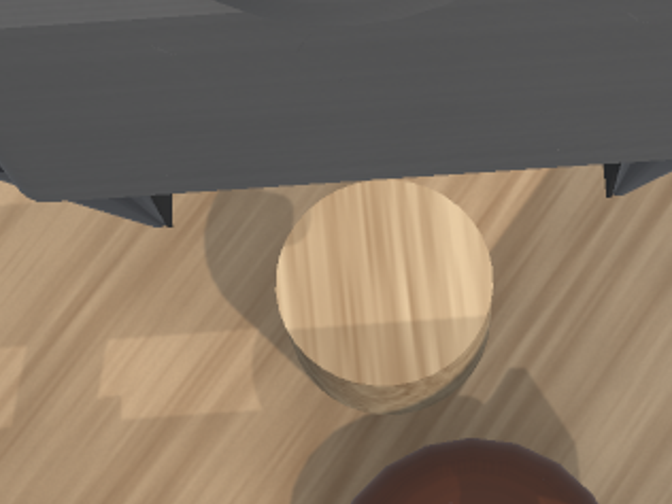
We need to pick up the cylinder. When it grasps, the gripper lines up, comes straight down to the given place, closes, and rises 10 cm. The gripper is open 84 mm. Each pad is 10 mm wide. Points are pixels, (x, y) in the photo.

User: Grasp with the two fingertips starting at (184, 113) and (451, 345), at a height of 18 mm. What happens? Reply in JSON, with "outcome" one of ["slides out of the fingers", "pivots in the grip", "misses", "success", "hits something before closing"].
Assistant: {"outcome": "hits something before closing"}
